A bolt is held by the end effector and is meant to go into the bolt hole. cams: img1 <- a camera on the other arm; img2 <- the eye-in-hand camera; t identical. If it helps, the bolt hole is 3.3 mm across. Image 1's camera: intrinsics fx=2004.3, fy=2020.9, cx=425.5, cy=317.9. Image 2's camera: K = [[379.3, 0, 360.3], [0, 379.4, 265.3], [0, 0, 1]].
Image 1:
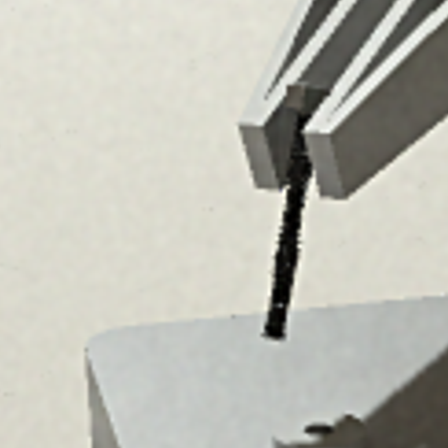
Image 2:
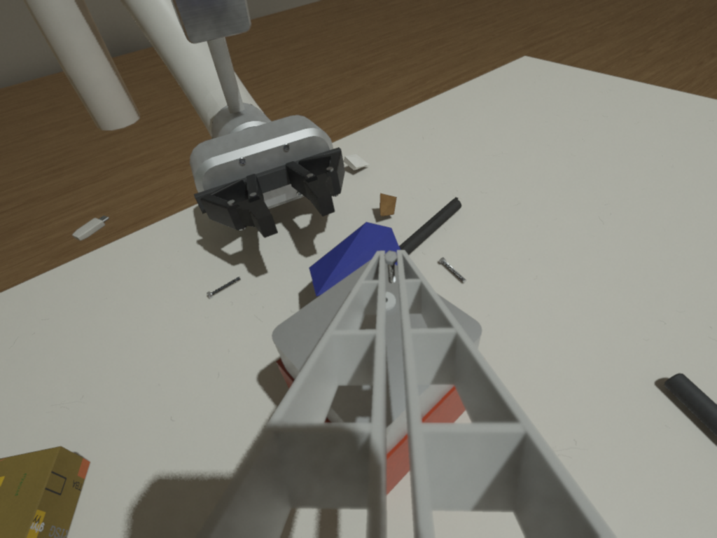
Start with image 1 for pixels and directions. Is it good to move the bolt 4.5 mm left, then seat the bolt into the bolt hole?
Not yet. That move goes the wrong way. Tilt the bolt's tail end 10 degrees left and 19 degrees closer to the camera, pivoting on its tip. Shift the bolt 4.5 mm right. Then slide it straight in.
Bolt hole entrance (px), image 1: (319, 429)
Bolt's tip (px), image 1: (273, 340)
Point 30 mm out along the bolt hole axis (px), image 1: (312, 152)
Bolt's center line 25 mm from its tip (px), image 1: (310, 100)
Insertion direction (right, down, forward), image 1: [0.00, 0.94, 0.34]
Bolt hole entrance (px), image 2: (384, 300)
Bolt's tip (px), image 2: (391, 280)
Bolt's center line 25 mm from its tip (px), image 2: (390, 257)
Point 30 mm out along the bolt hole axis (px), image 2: (380, 252)
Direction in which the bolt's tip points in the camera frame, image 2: [0.09, 0.39, 0.92]
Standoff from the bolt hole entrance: 10.2 mm
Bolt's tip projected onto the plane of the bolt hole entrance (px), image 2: (392, 295)
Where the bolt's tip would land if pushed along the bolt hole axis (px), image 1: (276, 431)
